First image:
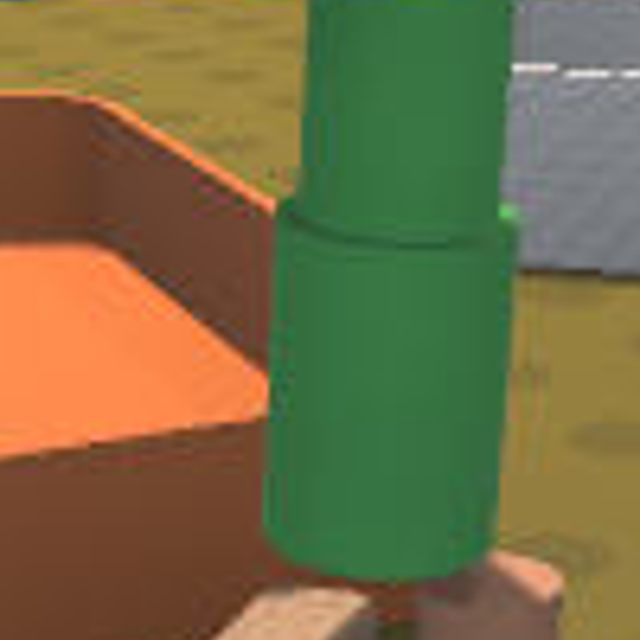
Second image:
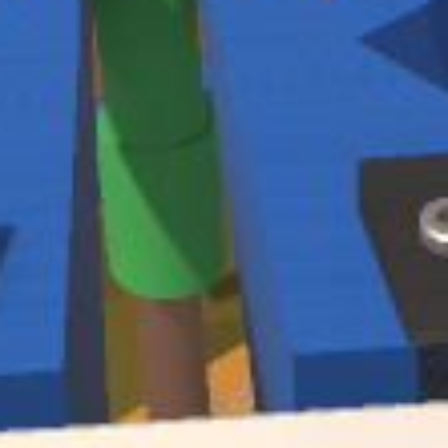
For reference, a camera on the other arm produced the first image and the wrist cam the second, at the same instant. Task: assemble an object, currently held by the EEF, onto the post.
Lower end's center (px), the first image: [378, 535]
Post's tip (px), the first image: [490, 580]
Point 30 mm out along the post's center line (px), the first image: [494, 150]
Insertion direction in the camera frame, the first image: [0.01, 0.87, 0.50]
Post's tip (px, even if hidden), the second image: [163, 239]
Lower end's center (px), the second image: [168, 263]
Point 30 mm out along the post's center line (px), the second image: [146, 62]
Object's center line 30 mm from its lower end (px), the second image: [150, 71]
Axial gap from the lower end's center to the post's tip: 2.5 mm
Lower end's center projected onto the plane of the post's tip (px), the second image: [169, 277]
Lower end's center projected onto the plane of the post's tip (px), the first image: [378, 568]
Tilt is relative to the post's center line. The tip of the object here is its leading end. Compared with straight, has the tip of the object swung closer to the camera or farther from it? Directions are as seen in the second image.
closer
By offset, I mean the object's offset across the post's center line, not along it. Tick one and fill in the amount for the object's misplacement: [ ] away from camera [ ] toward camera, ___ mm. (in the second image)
Toward camera, 8.0 mm
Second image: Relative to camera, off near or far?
Near
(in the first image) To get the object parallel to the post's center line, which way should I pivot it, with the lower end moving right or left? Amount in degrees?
Right, 4°
